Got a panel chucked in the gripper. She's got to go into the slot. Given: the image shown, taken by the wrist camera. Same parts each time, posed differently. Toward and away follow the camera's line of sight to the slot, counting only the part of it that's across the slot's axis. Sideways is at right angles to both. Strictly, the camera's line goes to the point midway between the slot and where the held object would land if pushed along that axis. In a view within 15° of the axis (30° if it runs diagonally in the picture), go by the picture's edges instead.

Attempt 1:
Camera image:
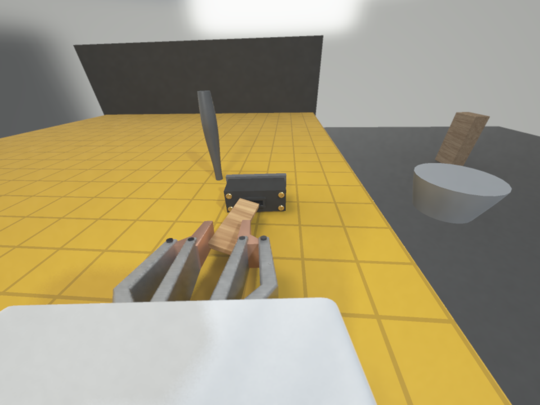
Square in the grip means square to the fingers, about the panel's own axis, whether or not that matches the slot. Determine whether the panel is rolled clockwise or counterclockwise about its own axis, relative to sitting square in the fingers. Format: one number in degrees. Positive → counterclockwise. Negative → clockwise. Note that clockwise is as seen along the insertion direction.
-12
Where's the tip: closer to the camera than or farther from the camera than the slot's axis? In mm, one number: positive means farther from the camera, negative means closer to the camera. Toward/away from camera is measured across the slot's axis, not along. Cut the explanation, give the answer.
-3
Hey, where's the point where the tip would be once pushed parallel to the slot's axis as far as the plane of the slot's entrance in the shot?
x=249, y=201
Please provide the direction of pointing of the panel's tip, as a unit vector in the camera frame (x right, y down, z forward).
[0.24, -0.52, 0.82]
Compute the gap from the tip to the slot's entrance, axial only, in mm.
4 mm

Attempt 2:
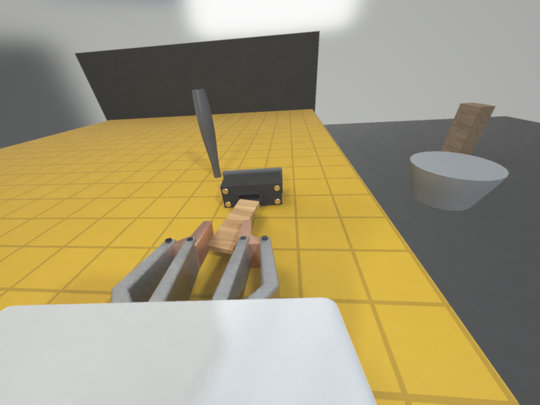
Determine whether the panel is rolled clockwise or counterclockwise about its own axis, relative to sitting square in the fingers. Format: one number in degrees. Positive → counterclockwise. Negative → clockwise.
0
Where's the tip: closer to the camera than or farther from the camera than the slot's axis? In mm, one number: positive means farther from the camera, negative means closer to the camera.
-1
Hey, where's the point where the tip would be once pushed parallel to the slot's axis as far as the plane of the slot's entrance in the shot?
x=250, y=197
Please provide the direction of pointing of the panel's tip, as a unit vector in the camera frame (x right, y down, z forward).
[0.25, -0.54, 0.80]
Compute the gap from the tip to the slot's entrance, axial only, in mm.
10 mm

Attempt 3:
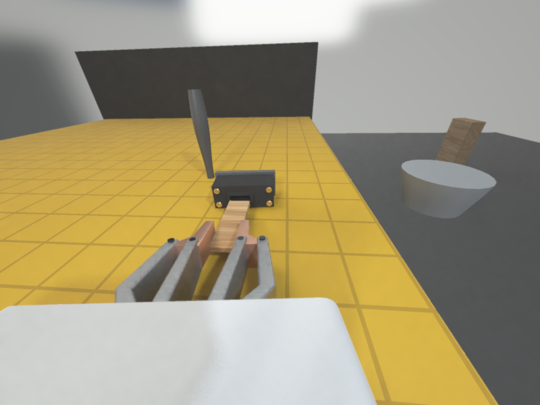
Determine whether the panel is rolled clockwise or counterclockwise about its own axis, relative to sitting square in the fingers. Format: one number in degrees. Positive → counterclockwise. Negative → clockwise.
0
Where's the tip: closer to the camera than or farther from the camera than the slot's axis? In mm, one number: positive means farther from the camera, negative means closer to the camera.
2
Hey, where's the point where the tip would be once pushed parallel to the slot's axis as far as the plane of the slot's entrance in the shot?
x=240, y=200
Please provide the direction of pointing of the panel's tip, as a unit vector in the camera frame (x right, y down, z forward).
[0.06, -0.53, 0.85]
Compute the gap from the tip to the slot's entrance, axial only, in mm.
6 mm

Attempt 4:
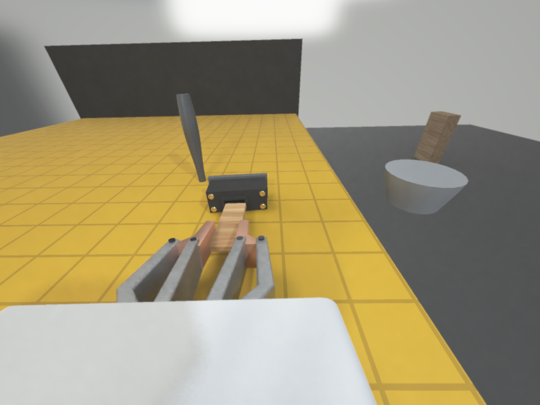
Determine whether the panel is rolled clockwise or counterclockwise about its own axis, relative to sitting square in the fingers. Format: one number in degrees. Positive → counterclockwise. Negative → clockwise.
0
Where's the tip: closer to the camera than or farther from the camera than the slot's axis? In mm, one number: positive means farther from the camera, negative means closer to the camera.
-3
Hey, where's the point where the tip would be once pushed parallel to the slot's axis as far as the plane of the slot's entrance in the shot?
x=236, y=201
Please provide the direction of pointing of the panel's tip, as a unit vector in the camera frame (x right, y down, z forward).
[-0.02, -0.47, 0.88]
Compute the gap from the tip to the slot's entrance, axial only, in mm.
9 mm

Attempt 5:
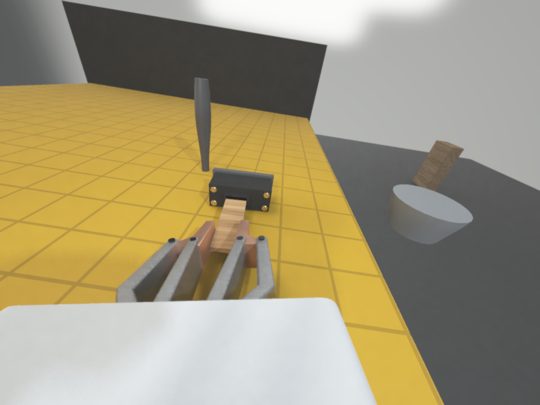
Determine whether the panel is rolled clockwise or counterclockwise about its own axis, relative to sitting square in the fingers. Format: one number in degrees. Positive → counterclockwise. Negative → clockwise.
-9
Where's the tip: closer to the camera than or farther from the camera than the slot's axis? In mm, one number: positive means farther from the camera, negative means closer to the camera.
0
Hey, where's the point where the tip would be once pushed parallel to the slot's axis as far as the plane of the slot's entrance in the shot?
x=236, y=200
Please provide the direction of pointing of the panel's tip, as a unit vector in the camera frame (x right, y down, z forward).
[-0.01, -0.55, 0.84]
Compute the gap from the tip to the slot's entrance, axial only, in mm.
3 mm

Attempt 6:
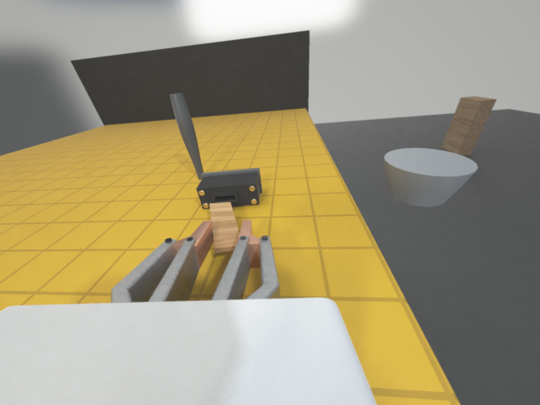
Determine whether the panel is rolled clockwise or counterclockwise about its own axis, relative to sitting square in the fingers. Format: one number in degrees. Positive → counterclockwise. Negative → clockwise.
-7
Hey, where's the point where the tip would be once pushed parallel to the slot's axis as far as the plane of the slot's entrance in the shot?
x=222, y=198
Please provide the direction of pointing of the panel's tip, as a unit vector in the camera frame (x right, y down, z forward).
[-0.31, -0.49, 0.82]
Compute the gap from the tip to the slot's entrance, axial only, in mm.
14 mm

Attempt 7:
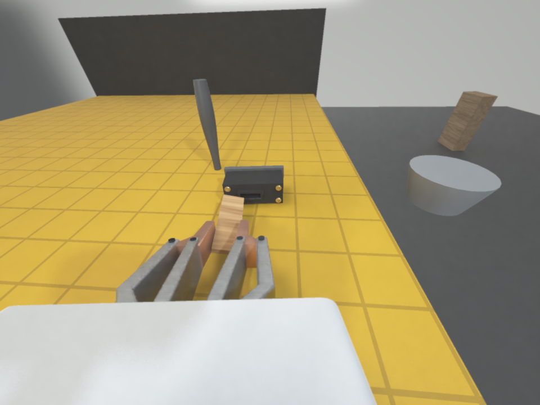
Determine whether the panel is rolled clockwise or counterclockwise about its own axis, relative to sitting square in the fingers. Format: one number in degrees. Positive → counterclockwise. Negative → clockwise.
-16
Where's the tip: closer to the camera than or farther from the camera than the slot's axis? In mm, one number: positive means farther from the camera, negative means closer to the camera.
-3
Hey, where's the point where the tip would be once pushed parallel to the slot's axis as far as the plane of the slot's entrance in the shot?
x=234, y=191
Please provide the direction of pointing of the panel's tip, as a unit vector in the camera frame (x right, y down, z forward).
[-0.05, -0.63, 0.77]
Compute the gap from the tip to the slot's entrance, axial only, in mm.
12 mm

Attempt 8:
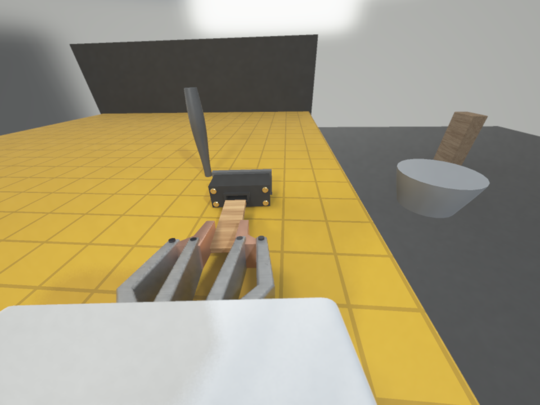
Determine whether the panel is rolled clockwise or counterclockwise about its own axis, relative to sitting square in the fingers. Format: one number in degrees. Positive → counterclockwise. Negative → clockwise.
0
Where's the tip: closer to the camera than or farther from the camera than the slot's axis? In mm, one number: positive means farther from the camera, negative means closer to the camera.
0
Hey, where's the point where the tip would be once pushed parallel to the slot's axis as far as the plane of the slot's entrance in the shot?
x=236, y=198
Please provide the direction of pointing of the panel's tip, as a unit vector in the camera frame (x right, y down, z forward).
[-0.01, -0.54, 0.84]
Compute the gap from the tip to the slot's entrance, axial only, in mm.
8 mm
